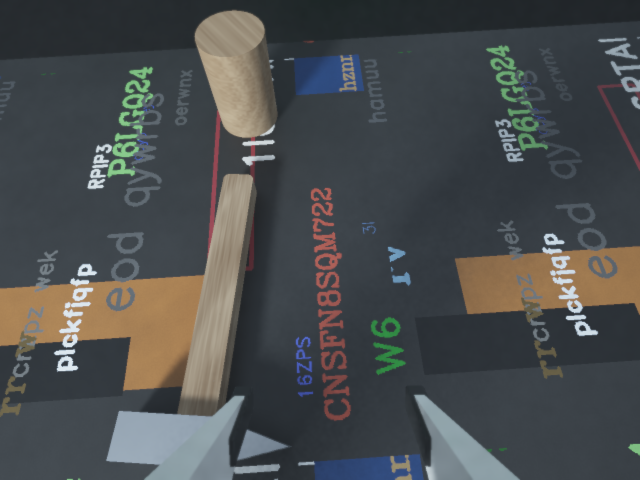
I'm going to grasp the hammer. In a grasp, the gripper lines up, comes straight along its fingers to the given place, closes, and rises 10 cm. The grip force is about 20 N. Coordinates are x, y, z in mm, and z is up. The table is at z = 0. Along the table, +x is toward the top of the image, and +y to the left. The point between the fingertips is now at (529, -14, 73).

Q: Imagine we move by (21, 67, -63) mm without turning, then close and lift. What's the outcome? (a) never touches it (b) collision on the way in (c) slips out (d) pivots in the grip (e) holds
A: e

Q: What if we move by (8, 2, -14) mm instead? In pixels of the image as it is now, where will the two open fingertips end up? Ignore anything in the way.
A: (256, 382) and (394, 381)

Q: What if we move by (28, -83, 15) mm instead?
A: (462, 317) and (617, 316)

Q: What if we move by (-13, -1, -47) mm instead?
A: (269, 436) and (393, 436)

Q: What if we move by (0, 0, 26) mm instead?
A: (241, 389) and (417, 388)
